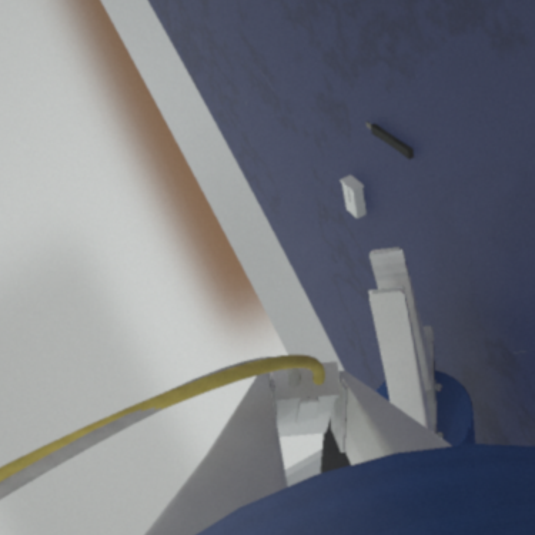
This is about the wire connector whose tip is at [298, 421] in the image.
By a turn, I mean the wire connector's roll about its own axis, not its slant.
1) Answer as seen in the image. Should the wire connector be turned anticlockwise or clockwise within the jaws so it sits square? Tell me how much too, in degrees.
5° clockwise
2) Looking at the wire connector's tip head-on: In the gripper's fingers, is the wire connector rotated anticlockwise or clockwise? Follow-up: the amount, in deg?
5° clockwise
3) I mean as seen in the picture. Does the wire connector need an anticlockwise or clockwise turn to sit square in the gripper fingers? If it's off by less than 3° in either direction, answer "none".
Clockwise
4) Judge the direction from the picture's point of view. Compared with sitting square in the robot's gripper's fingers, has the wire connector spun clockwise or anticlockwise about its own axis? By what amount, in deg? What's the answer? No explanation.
5° anticlockwise
